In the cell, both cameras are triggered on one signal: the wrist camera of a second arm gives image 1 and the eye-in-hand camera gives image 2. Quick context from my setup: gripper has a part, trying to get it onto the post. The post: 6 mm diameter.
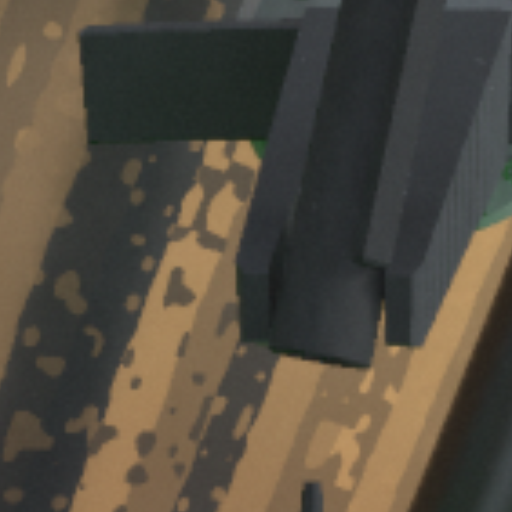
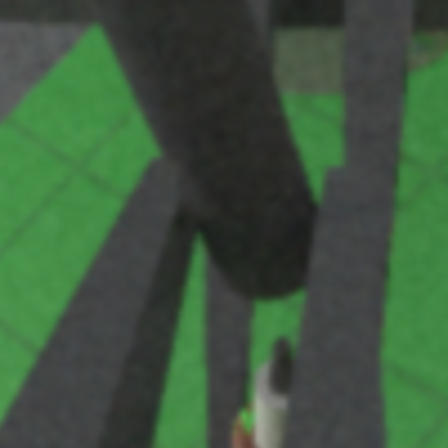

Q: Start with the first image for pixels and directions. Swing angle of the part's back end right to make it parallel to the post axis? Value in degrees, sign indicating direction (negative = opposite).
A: -10.3
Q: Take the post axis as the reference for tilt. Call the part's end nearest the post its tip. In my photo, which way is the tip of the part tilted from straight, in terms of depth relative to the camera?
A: Toward the camera
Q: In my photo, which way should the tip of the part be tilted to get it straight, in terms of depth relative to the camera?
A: Away from the camera
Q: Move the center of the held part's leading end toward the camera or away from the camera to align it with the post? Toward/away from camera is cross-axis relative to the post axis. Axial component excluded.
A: away
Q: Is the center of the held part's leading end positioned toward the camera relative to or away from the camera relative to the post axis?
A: toward
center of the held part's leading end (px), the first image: (318, 359)
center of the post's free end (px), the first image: (312, 482)
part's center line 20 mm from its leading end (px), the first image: (359, 159)
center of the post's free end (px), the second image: (282, 345)
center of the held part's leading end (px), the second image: (271, 250)
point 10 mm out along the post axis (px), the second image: (280, 285)
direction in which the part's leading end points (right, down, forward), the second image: [0.10, 0.52, 0.85]
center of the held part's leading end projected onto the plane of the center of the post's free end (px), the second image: (274, 323)
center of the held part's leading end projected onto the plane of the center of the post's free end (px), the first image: (317, 484)
